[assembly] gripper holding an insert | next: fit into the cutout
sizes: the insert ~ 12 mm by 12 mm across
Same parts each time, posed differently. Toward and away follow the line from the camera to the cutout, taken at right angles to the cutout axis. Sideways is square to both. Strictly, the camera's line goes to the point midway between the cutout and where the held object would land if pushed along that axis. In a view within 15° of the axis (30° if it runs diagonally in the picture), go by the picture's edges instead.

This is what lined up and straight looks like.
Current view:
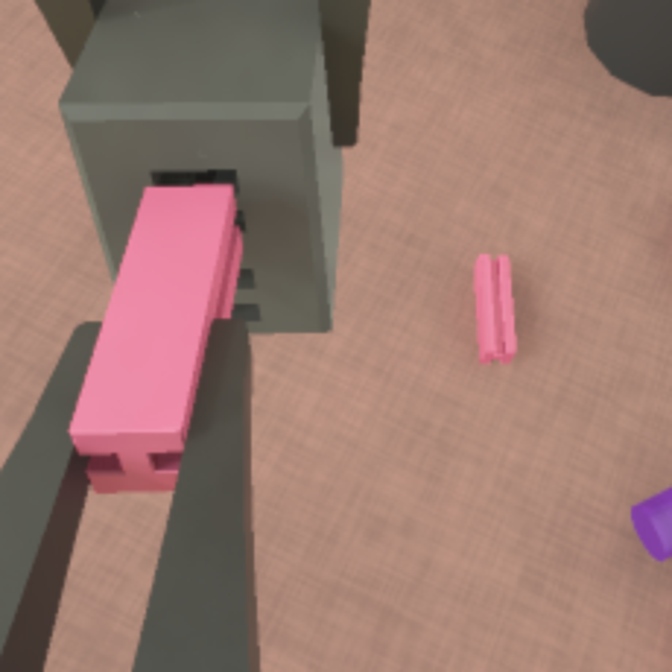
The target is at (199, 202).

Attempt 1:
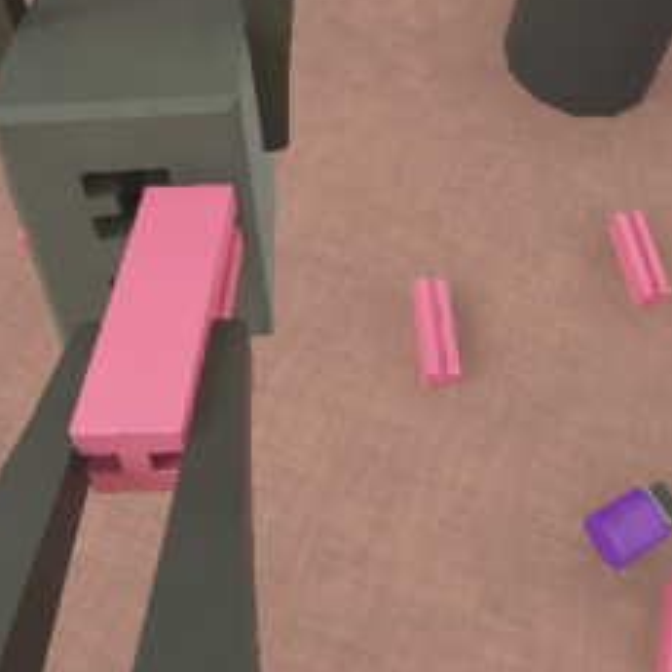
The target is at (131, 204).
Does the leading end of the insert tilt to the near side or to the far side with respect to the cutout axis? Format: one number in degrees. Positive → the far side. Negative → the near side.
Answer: -4
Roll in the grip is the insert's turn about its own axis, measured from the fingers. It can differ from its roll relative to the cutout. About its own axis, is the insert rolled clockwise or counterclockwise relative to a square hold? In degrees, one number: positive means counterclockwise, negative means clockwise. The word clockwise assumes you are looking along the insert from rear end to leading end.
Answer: 0
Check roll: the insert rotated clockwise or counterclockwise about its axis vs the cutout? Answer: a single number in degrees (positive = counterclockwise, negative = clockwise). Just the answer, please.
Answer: 0
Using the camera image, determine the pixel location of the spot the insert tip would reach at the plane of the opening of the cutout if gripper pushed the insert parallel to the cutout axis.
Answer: (198, 202)

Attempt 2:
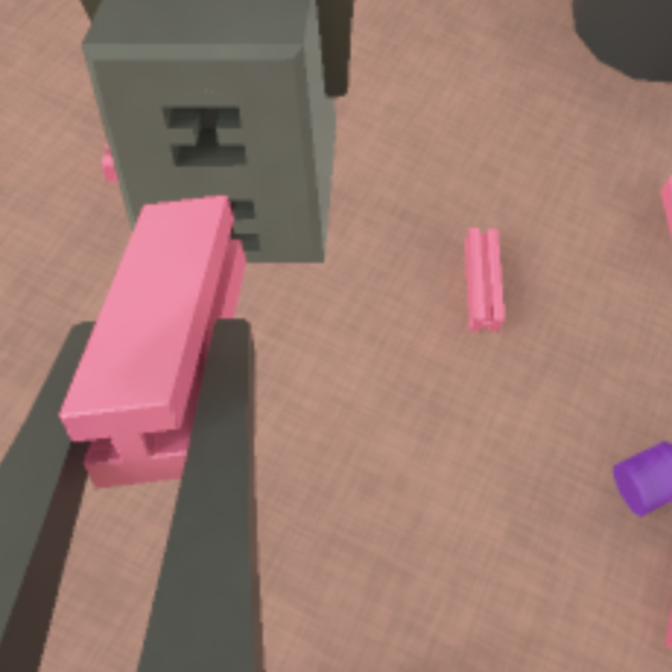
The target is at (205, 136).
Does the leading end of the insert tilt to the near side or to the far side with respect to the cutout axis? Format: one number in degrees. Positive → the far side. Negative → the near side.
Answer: 7
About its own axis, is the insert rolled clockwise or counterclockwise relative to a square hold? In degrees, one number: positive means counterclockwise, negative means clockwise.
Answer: 7
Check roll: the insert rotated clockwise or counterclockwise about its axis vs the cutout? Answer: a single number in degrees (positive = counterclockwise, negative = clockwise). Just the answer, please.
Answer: 7
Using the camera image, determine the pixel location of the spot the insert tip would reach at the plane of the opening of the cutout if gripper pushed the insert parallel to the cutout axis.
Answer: (219, 136)

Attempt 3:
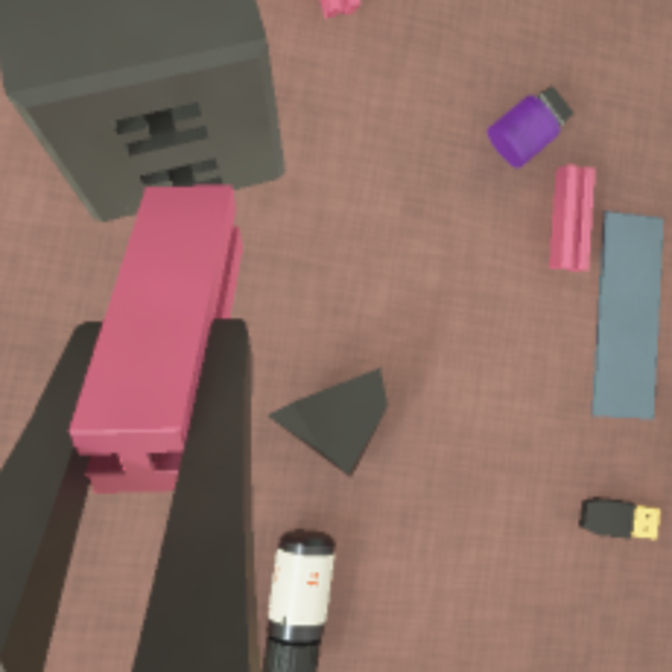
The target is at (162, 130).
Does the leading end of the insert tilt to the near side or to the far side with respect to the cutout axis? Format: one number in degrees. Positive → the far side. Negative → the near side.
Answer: 29
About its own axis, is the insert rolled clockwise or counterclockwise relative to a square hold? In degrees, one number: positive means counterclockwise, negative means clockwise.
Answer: 0
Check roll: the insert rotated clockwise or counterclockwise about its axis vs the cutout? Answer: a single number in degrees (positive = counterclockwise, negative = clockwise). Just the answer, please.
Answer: 0
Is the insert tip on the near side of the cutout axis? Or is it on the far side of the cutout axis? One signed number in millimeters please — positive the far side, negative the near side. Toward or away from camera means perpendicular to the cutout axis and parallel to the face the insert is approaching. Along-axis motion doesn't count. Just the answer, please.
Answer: 1
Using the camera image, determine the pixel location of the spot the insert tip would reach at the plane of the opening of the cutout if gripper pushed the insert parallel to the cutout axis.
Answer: (174, 129)

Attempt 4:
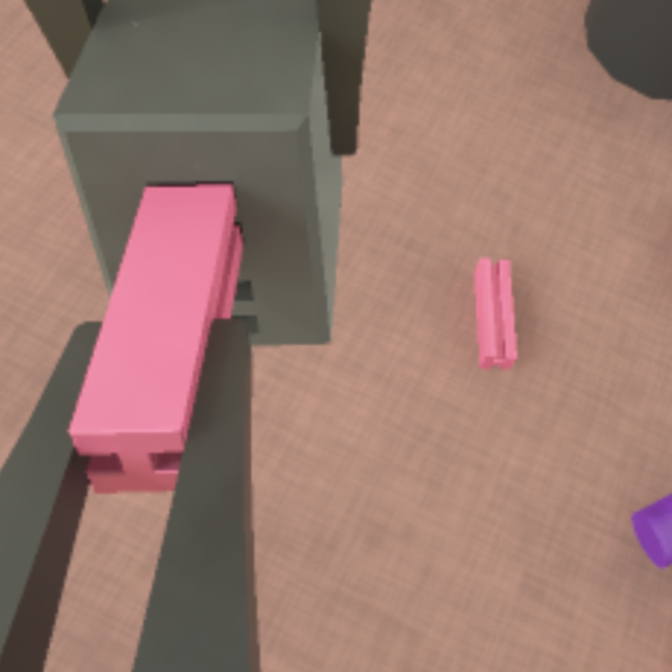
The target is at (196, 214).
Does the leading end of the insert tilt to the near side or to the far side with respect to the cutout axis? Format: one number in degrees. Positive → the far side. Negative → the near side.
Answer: 0
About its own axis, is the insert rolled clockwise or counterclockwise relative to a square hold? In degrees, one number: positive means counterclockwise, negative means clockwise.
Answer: 0
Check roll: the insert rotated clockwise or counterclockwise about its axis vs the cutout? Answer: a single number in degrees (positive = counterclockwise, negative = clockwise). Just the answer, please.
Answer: 0
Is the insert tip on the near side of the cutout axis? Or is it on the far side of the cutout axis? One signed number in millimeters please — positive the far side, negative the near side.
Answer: 0
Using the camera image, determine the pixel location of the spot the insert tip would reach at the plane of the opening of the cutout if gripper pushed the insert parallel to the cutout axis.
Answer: (196, 214)

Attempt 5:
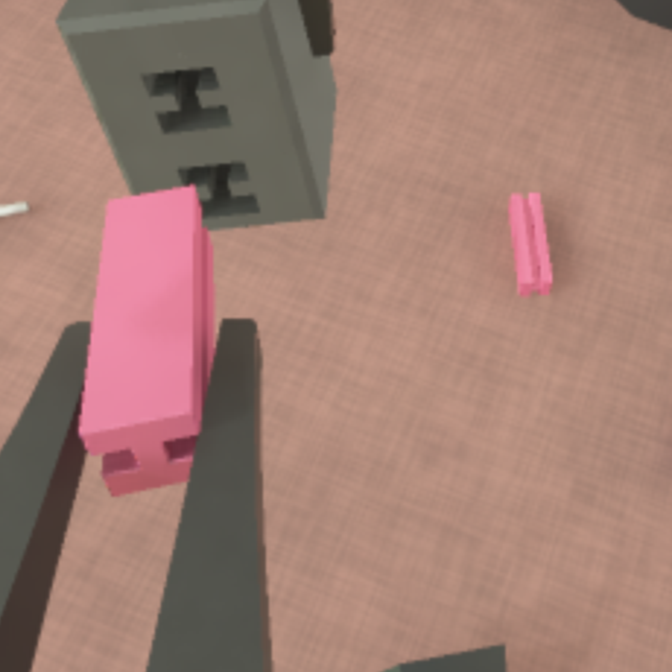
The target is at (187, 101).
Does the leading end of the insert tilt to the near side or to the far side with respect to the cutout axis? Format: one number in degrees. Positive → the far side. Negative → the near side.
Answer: 6
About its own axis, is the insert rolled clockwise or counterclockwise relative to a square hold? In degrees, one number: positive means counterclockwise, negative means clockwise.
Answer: 5
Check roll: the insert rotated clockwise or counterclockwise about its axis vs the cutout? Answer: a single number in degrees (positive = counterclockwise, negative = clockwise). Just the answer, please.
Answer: -2
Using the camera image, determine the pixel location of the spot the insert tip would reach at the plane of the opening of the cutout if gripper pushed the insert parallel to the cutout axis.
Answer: (196, 102)

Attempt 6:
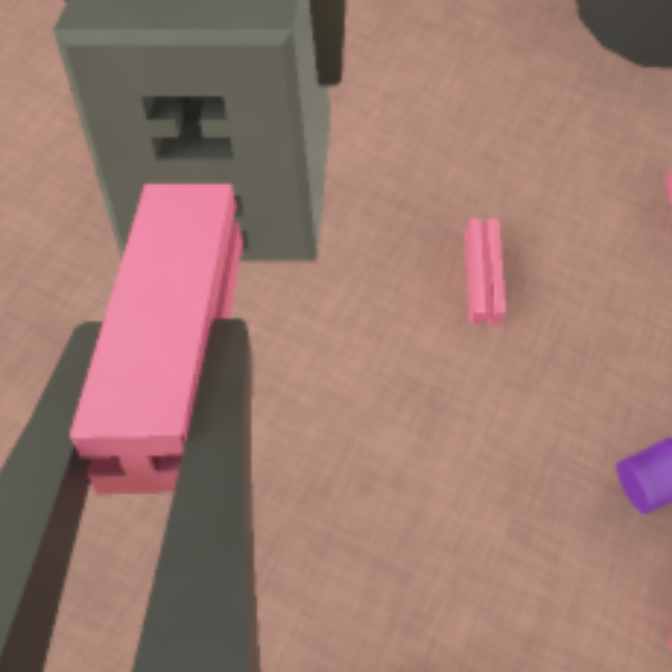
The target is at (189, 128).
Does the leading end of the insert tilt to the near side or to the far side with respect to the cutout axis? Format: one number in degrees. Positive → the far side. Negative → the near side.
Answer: -1
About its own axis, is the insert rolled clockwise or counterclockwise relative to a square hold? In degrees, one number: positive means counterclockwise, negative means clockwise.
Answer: 0
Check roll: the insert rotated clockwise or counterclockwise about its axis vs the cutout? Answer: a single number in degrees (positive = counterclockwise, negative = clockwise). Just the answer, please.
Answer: 0
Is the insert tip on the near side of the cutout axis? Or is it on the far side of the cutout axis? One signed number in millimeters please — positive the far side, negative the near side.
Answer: 2
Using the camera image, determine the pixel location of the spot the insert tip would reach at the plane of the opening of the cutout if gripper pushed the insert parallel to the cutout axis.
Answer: (212, 144)

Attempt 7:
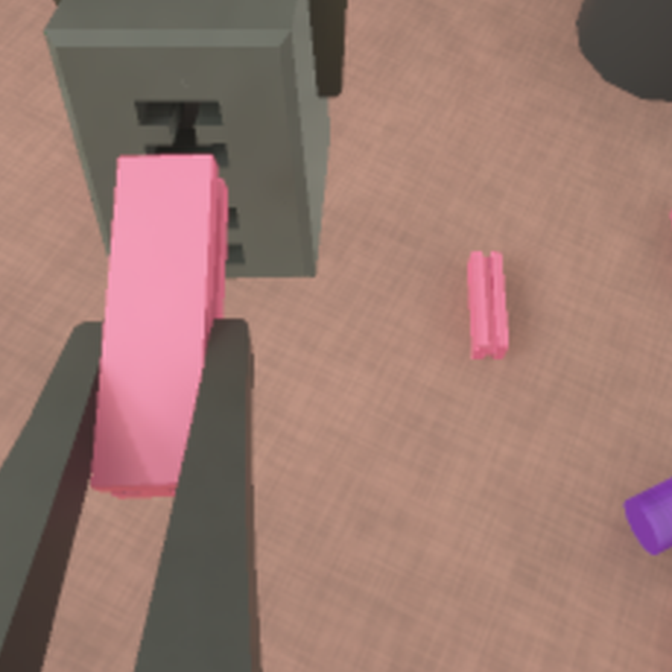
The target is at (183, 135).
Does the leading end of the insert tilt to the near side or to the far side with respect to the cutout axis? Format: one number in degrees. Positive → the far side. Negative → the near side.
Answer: -27
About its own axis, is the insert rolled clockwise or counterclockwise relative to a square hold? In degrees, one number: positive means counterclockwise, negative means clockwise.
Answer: 0
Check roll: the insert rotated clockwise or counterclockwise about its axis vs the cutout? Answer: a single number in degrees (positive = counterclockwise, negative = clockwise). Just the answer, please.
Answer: 0
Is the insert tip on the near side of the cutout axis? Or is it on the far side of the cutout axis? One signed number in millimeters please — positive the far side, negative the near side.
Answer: -4
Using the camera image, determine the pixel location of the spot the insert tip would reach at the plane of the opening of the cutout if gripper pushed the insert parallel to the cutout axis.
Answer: (193, 116)
